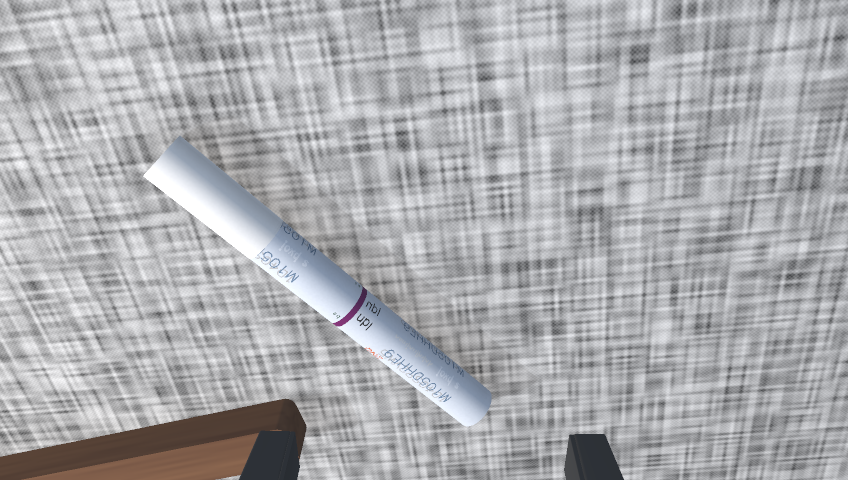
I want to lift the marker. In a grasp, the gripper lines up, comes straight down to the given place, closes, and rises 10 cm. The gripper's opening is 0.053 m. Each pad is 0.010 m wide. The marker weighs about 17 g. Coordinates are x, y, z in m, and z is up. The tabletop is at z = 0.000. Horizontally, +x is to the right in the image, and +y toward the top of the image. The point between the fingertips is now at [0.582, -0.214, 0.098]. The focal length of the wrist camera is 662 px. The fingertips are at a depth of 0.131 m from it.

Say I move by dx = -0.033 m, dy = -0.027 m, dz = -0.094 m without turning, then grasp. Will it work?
Yes
